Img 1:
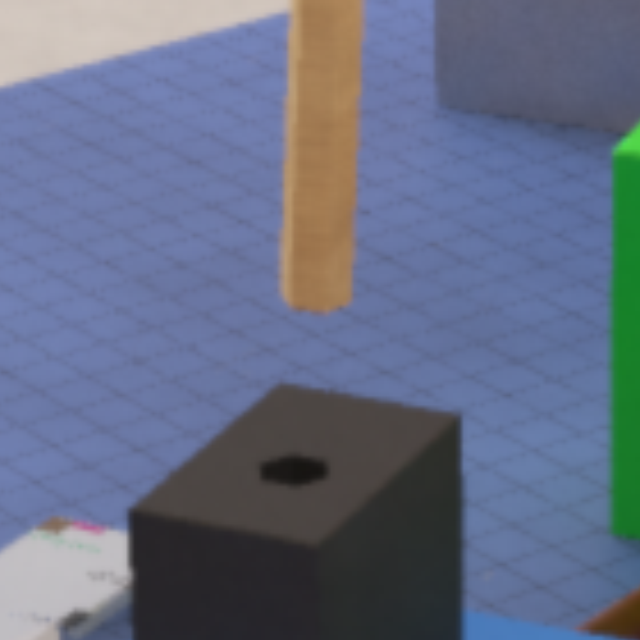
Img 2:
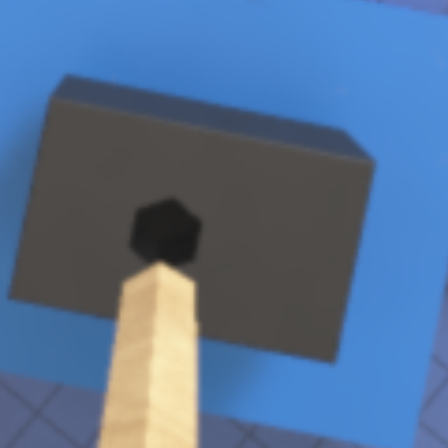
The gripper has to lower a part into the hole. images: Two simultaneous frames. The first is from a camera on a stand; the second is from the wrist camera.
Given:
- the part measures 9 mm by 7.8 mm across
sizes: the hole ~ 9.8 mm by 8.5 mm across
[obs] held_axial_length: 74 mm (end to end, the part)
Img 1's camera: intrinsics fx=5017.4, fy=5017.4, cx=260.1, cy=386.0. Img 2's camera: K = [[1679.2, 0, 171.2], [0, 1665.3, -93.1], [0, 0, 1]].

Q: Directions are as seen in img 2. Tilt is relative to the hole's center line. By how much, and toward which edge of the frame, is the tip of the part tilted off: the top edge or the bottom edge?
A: 4° toward the top edge
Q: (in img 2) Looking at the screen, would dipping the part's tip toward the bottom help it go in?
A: Yes
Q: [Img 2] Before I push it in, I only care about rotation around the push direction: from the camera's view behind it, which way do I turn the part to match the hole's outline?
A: Clockwise
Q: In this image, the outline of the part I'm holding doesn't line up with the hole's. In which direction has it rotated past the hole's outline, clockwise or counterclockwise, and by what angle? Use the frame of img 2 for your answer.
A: Counterclockwise, 11°.
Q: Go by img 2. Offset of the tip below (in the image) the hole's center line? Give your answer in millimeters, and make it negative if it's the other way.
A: 3.4
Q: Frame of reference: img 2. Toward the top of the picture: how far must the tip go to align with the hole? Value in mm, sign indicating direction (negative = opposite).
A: 3.4
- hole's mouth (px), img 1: (294, 470)
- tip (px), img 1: (315, 300)
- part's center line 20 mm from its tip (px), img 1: (321, 149)
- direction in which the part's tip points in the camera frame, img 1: [-0.03, 0.90, 0.43]
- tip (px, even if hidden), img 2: (159, 302)
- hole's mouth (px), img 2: (165, 234)
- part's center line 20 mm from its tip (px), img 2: (155, 357)
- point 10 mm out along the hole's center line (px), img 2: (165, 249)
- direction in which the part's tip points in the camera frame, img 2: [0.01, -0.04, 1.00]
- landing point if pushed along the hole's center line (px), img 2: (159, 262)
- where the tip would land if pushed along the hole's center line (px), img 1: (319, 475)
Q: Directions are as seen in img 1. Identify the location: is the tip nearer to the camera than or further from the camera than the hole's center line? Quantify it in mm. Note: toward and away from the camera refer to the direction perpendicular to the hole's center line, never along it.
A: nearer, 1.6 mm
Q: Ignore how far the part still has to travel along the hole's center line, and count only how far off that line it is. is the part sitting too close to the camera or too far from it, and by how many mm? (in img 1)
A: too close to the camera, 1.6 mm
